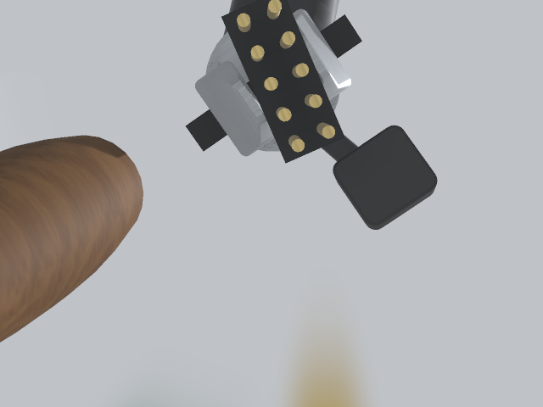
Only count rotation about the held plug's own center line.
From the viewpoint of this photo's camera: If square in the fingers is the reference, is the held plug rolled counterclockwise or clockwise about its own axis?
clockwise
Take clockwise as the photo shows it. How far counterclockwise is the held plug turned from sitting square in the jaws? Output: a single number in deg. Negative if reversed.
-10.7
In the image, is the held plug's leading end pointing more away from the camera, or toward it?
toward
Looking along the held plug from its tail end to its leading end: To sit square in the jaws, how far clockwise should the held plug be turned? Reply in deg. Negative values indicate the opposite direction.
10.7
